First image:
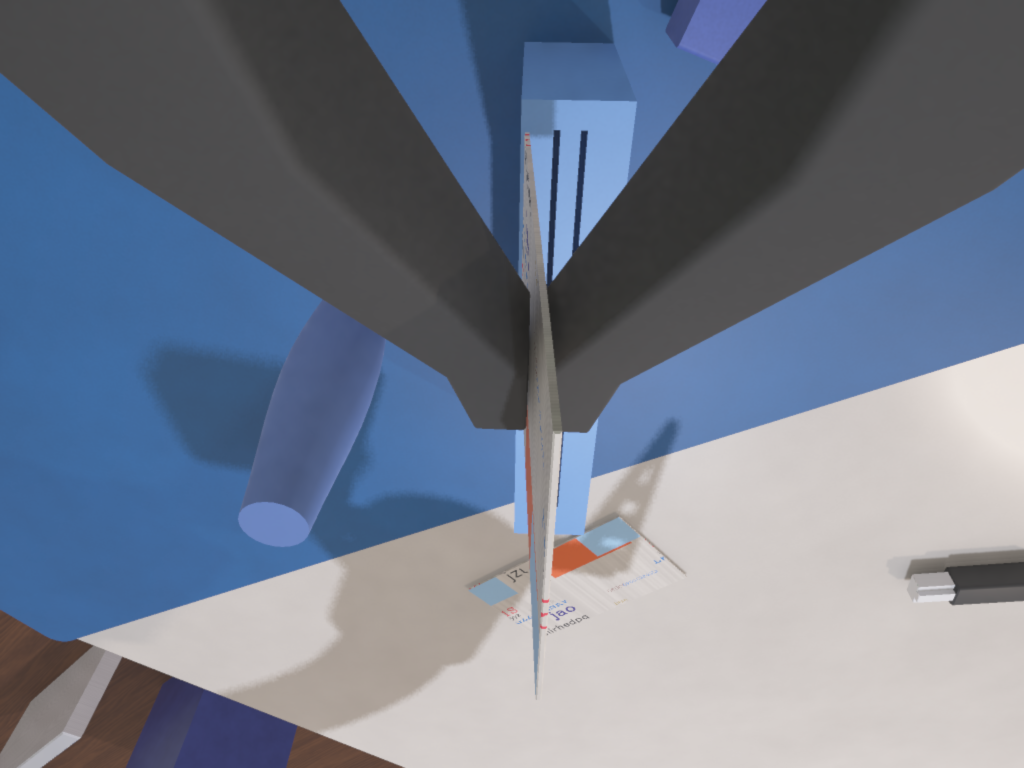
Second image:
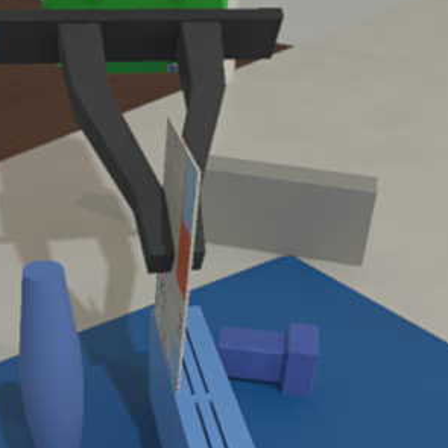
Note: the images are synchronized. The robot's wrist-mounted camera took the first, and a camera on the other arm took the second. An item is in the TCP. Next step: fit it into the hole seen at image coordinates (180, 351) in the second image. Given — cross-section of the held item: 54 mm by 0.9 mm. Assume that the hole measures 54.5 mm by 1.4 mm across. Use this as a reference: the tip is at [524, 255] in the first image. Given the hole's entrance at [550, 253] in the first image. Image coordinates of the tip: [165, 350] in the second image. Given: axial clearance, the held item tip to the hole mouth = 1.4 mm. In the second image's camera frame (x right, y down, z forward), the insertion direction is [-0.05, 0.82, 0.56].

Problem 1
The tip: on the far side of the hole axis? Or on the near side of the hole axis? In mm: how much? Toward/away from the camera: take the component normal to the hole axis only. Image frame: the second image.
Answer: 1.0 mm to the near side
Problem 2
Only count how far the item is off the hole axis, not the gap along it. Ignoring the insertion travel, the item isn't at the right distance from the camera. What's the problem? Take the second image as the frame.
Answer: It's too close to the camera.
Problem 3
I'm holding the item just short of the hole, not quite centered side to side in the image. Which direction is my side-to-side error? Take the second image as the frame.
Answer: Leftward.
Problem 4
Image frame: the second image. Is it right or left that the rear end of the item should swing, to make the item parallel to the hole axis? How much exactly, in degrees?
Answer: 2 degrees left
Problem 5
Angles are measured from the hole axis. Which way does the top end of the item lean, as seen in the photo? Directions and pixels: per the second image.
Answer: Right
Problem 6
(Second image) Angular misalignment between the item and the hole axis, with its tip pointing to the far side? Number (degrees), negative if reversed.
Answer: -1
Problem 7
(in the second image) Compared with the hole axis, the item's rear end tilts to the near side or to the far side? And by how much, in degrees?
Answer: 1 degree to the far side
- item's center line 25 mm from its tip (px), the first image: [528, 317]
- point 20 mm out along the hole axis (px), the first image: [552, 301]
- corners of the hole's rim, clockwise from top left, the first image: [553, 134], [560, 134], [548, 348], [543, 348]
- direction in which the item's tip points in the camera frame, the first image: [-0.02, -0.63, 0.78]
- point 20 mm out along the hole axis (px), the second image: [181, 310]
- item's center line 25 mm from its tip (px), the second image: [169, 297]
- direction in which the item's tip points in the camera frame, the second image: [-0.10, 0.83, 0.55]
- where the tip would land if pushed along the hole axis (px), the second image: [165, 352]
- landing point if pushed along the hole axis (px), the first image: [524, 252]
